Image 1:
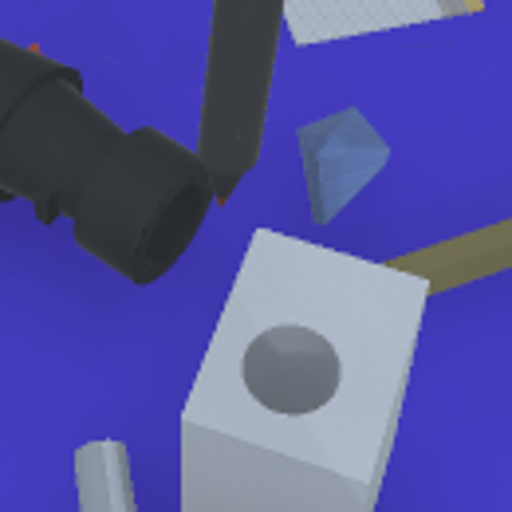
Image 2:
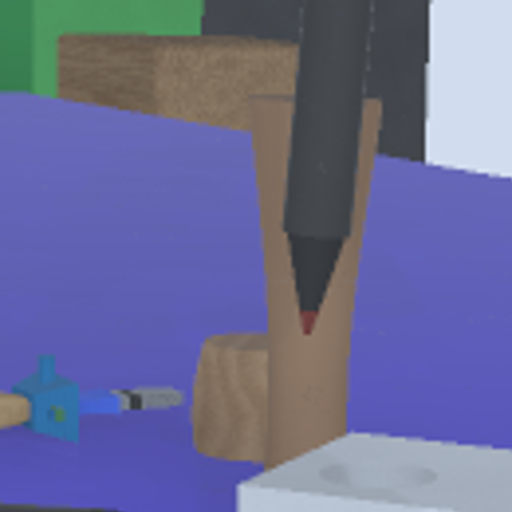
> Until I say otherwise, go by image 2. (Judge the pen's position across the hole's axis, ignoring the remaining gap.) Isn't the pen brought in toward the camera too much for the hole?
No
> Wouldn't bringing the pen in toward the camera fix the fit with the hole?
Yes
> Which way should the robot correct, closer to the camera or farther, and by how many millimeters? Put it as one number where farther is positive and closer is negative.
-20 mm
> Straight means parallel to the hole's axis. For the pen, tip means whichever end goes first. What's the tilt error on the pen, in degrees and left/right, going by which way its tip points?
4° left
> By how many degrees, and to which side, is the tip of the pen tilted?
4° to the left
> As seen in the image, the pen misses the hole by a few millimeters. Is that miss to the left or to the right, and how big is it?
To the left, 9 mm
